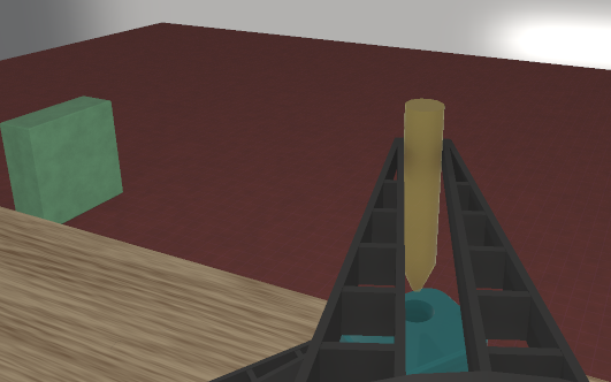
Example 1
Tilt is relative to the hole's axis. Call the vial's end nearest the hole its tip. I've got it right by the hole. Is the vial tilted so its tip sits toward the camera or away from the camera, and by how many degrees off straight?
Tip away from the camera, 2°

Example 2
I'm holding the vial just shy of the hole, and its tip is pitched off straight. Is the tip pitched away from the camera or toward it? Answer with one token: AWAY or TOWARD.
AWAY
